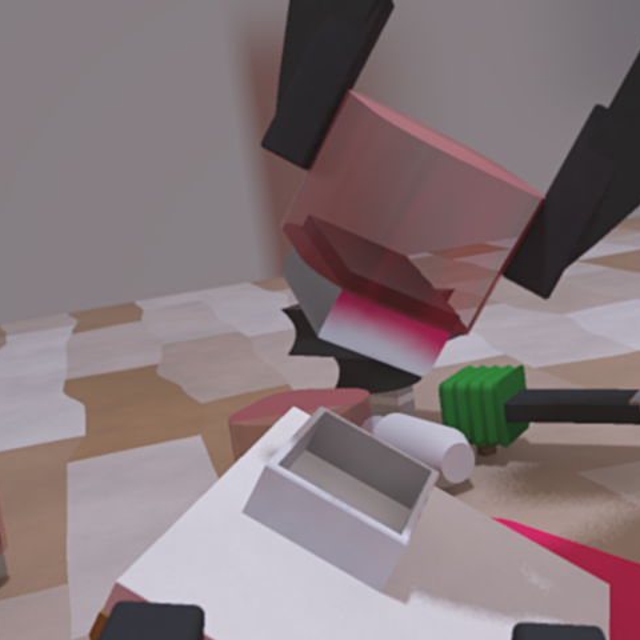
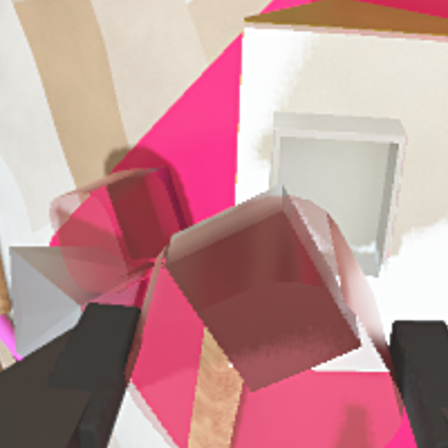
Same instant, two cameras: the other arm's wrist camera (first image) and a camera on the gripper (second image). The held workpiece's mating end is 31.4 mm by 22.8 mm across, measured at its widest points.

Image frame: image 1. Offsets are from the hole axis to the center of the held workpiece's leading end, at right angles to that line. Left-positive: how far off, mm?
14.7 mm
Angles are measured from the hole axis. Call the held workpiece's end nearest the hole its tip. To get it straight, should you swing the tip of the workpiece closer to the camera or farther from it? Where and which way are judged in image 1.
farther
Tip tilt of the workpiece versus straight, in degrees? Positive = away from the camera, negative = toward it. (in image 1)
-2°
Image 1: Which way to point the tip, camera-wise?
Away from the camera.
